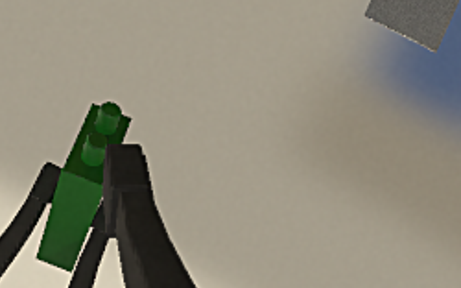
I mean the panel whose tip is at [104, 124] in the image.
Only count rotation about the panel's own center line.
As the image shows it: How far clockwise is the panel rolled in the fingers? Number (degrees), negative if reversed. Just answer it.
-7
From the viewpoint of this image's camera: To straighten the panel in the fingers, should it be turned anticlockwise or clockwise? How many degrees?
7° clockwise
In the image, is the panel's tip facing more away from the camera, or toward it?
toward
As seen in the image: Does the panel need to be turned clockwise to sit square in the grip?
yes
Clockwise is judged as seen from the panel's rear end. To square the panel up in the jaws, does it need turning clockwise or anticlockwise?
anticlockwise
